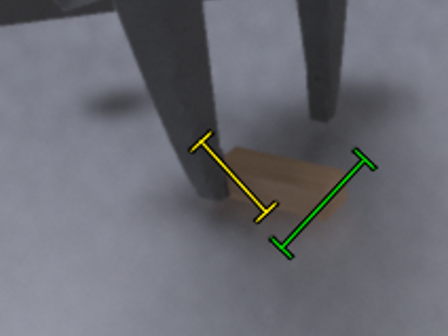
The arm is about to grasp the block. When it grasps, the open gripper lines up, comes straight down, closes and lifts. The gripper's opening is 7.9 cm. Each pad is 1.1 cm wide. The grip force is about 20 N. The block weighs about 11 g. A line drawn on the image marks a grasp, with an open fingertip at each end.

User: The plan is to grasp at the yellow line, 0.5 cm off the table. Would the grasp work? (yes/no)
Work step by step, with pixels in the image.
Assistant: Open fingertips: (201, 141) and (266, 212)
Way in: clear.
The fingers overlap it by 1.0 cm from their tips.
They meet a corner or a slope.
That's too steep for friction to hold.
Answer: no
